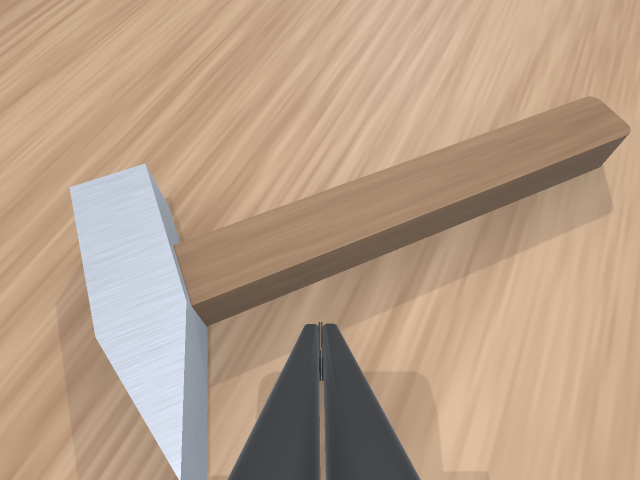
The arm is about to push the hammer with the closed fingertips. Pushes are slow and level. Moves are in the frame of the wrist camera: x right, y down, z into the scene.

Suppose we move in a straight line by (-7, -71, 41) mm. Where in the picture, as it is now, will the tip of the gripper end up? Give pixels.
(304, 164)

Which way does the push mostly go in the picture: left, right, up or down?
up

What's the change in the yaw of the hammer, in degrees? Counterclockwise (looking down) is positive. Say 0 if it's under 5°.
38

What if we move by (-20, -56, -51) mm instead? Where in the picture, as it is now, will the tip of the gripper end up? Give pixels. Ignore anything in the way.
(242, 156)
